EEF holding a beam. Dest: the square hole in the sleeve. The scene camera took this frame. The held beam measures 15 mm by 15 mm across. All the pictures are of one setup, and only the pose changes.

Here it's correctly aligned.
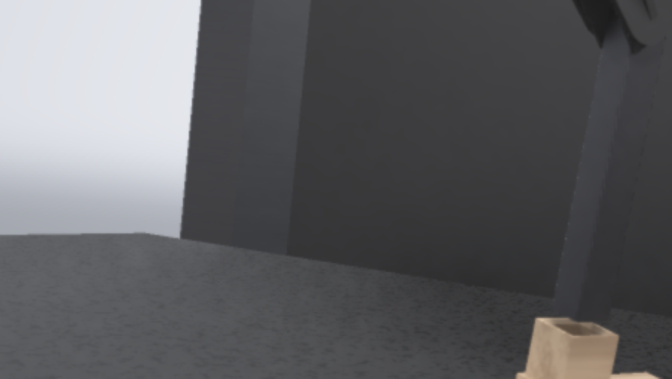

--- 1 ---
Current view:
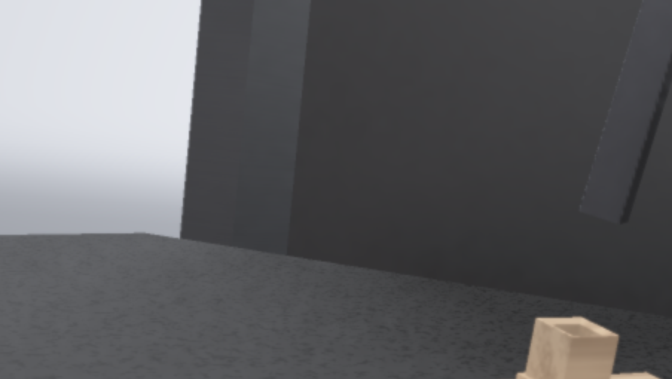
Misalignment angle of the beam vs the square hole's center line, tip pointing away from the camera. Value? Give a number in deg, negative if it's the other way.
0

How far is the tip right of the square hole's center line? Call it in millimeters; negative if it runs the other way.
1.4
